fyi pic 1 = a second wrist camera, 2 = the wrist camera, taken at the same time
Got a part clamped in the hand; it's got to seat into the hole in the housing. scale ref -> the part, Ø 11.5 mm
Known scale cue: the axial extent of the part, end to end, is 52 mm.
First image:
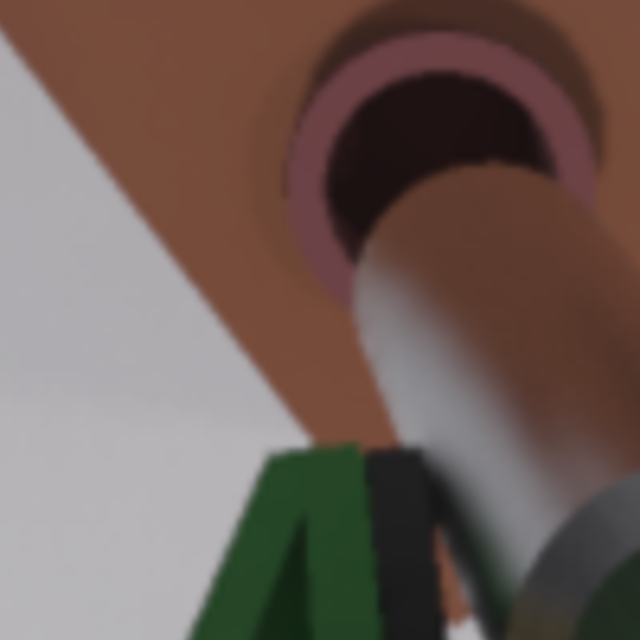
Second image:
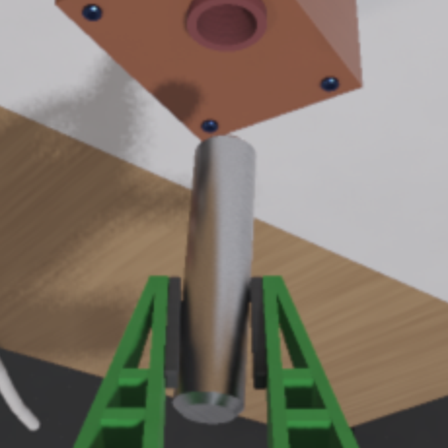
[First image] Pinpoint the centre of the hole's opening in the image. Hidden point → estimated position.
(442, 188)
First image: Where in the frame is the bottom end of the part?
(484, 291)
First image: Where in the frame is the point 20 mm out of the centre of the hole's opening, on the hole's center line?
(469, 253)
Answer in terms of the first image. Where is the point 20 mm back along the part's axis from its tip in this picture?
(551, 400)
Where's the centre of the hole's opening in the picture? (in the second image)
(226, 25)
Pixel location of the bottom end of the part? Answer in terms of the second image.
(225, 148)
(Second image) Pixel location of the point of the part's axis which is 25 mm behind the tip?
(218, 265)
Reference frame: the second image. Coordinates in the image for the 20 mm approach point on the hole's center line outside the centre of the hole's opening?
(226, 105)
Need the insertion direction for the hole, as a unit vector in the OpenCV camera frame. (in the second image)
[0.03, -0.87, 0.48]
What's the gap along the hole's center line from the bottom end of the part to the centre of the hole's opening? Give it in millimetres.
30 mm
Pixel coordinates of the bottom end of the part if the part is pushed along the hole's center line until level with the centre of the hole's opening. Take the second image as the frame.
(226, 25)
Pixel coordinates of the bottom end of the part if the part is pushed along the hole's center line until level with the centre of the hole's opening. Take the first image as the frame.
(442, 188)
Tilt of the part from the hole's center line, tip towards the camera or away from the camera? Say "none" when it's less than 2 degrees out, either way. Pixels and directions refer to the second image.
none
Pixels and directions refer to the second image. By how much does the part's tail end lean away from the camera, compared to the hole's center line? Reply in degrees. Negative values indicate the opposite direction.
-2
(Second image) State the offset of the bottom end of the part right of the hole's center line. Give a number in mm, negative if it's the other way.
0
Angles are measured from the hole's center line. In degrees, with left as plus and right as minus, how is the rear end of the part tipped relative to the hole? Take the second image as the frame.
+3°
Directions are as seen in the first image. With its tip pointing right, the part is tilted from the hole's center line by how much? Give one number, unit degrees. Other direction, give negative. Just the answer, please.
-3
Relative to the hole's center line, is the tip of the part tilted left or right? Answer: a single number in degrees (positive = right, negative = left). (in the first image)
-3
